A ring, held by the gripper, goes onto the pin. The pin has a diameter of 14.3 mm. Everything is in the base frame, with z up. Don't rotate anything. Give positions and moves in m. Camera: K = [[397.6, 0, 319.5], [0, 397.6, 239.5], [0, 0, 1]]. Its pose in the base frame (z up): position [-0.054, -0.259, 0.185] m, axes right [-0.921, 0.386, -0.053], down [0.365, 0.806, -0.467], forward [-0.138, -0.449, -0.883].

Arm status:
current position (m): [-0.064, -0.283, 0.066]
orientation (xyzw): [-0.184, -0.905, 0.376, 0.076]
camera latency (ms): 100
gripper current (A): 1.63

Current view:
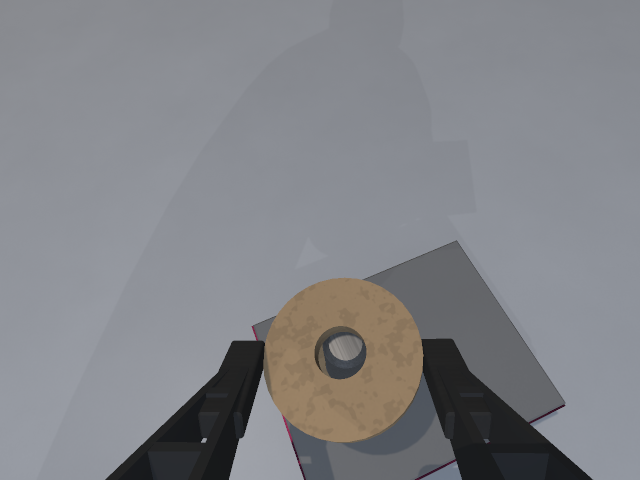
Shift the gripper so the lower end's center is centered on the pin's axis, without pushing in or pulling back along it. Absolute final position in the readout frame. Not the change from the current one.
[-0.067, -0.287, 0.066]
